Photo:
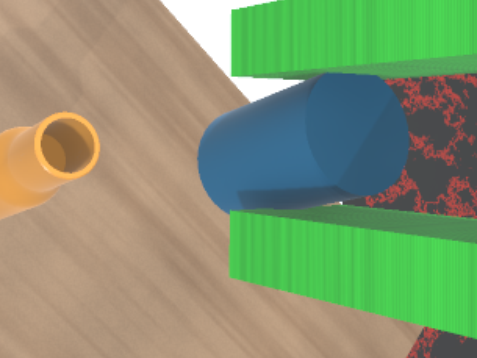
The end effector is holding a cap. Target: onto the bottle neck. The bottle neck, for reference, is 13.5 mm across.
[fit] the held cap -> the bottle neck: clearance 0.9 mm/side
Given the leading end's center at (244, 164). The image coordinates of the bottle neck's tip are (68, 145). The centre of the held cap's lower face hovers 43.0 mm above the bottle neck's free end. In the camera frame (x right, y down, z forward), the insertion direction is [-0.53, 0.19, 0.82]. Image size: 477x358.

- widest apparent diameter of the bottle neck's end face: 69 px
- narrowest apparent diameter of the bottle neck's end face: 64 px
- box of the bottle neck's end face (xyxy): [34, 111, 100, 179]
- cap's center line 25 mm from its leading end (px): (339, 135)
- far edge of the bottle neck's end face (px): (97, 134)
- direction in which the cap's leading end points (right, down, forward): [-0.54, 0.19, 0.82]
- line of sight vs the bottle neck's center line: 23°
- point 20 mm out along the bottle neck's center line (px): (108, 125)
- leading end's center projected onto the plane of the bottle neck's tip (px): (134, 198)
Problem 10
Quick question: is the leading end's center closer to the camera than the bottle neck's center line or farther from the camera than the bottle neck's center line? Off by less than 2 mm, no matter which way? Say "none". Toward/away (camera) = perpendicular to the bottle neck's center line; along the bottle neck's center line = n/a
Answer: farther
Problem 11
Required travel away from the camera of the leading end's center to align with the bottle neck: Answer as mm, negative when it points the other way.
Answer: -9
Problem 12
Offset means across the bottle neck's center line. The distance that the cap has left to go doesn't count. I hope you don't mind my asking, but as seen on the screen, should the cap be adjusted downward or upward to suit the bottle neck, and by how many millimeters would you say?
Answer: Upward, 15 mm
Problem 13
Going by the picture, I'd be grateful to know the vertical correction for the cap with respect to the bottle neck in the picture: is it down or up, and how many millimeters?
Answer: Up, 15 mm
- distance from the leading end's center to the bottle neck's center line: 17 mm
